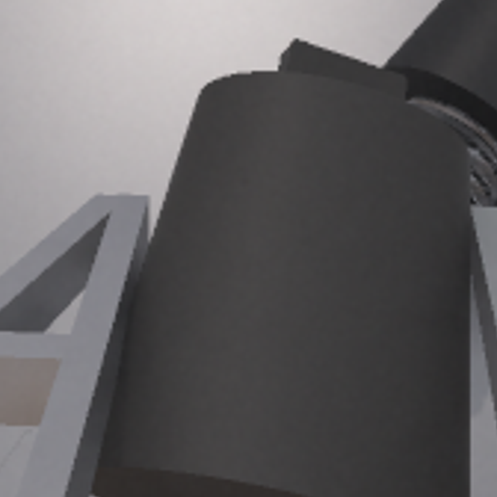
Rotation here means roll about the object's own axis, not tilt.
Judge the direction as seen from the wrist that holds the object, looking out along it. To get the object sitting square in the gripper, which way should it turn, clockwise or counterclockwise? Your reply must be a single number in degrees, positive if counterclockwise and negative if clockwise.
22
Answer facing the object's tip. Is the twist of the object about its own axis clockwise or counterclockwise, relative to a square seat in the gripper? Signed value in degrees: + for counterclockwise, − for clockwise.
22
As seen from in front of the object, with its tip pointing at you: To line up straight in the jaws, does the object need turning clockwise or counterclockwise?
clockwise
